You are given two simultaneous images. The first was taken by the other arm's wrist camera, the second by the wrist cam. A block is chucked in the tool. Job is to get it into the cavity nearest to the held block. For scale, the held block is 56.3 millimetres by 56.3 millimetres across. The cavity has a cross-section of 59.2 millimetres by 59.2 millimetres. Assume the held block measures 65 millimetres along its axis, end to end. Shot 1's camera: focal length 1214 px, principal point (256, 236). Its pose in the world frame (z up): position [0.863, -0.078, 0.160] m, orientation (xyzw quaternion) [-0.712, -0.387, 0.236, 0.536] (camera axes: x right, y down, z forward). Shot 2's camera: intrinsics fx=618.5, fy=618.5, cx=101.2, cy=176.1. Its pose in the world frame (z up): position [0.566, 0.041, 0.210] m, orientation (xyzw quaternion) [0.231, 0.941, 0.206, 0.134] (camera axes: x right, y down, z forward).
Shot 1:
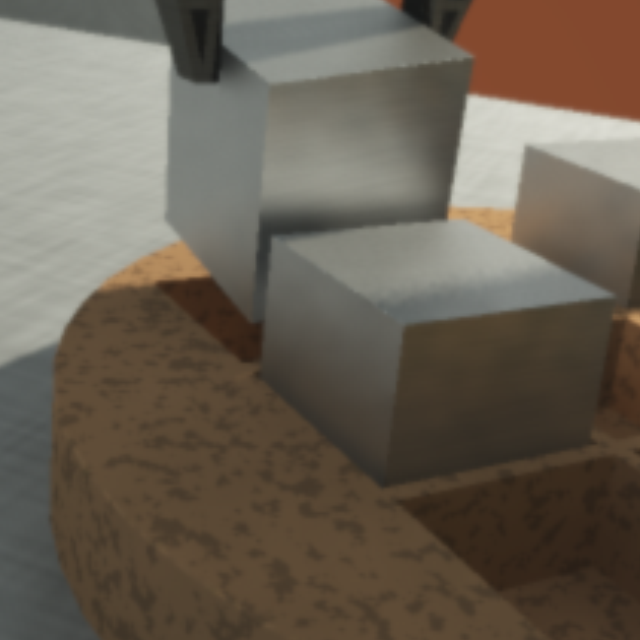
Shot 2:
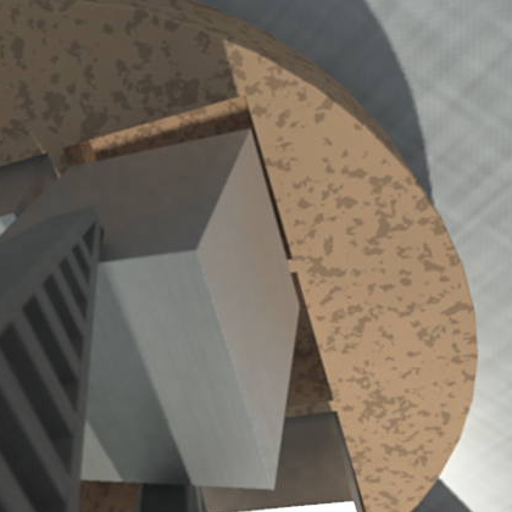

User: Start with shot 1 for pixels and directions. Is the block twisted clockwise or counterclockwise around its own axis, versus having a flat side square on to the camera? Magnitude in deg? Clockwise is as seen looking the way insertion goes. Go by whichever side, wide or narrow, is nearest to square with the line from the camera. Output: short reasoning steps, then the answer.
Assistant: Across its leading end, its midline runs from (205, 268) to (382, 233)
Square to the camera, that would run from (197, 240) to (397, 260)
So it's rolled about 31° counterclockwise
Answer: counterclockwise, 31 degrees
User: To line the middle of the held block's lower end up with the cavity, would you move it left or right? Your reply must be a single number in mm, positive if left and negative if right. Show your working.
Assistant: Leading end at (297, 250), cavity at (289, 308)
Gap along the axis ≈ 16.6 mm
Pushed straight in, it lands at (291, 305)
Its miss has a component of 2.1 px right
Scale that way ≈ 3.54 px/mm
Offset = 2.1 / 3.54 = 0.6 mm
Answer: 0.6
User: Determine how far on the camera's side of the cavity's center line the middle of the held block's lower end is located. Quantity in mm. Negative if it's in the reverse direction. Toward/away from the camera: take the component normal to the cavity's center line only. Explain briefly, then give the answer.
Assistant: Shot 1: leading end at (297, 250), cavity at (289, 308)
Shot 2: leading end at (182, 234), cavity at (178, 204)
Let g be the gap along the axis, d the offset away from shot 1's camera, and s the offset to the right in shot 1
s ≈ 0.6 mm
In shot 1 it looks 16.2 mm out along the axis: 0.93 g + 0.37 d = 16.2
In shot 2 it looks 1.8 mm across the axis (right is positive): 0.99 d - 0.15 s = 1.8
Solving: g = 16.7 mm, d = 1.9 mm
Answer: -1.9
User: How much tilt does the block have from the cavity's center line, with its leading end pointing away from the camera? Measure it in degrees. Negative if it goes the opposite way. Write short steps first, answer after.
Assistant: If it were straight, the block would be seen about 71° from end-on
It's seen about 59° from end-on
Its rear end leans 71 - 59 = 12° towards the camera, so its leading end points away from the camera
Answer: 12
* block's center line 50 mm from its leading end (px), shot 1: (313, 84)
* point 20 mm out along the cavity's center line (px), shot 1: (295, 241)
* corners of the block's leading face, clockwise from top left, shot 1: (165, 220), (335, 189), (437, 282), (251, 324)
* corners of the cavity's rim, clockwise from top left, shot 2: (61, 148), (245, 94), (292, 258), (124, 293)
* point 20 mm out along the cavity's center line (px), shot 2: (175, 237)
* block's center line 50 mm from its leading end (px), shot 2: (130, 337)
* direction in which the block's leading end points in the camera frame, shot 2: [0.35, -0.40, 0.85]
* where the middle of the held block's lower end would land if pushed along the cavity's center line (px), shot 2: (184, 207)
